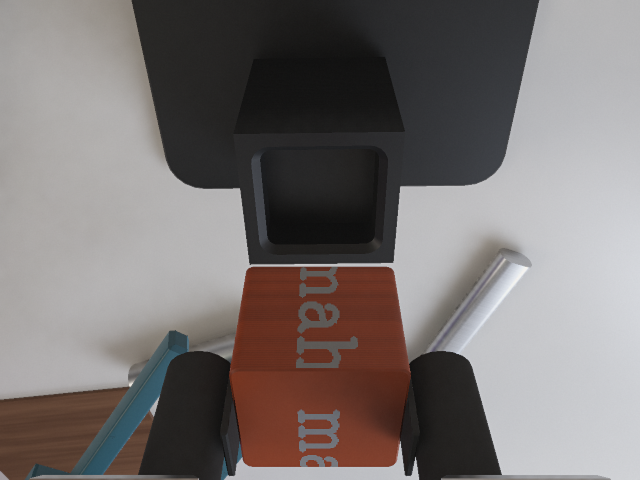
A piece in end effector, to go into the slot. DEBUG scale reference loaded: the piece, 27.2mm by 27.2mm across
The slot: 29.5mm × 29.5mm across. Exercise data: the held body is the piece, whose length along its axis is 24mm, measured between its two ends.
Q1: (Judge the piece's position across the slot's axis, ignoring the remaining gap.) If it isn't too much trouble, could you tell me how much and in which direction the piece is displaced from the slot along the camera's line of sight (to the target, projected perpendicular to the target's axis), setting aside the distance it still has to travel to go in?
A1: 1.1 mm toward the camera
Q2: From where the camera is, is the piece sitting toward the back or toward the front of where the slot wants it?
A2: front
